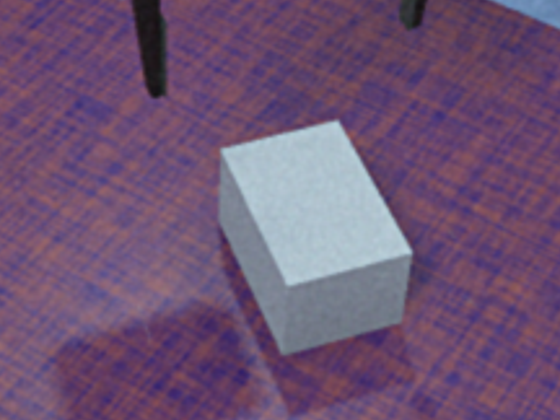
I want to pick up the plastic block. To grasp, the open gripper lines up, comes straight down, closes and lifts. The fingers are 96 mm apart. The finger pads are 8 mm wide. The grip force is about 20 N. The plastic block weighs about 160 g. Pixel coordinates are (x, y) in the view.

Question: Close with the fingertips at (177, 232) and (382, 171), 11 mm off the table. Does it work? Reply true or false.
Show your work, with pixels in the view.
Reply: Way in: clear.
The fingers overlap it by 33 mm from their tips.
Width at the pads: 52 mm
Once gripped, the pads press on it head-on.
Weight: about 160 g
Center of mass: (310, 235), 31 mm horizontally from the middle of where it's gripped
The pads can hold that.
Answer: true
